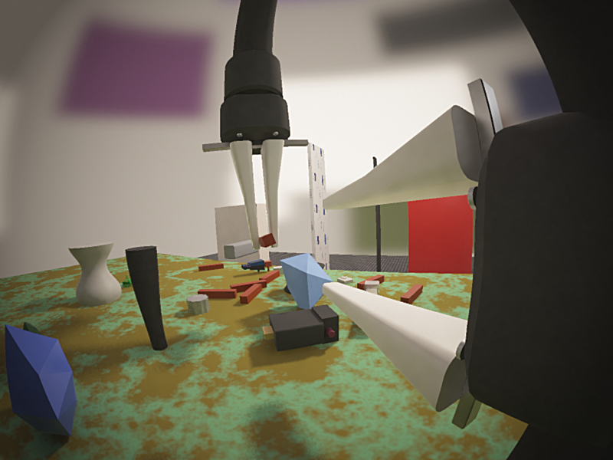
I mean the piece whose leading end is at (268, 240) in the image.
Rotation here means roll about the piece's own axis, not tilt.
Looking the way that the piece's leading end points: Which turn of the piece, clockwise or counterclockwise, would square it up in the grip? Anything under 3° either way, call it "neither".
Counterclockwise

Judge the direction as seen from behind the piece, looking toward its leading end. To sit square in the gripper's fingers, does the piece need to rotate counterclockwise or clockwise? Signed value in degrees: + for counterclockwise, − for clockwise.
17
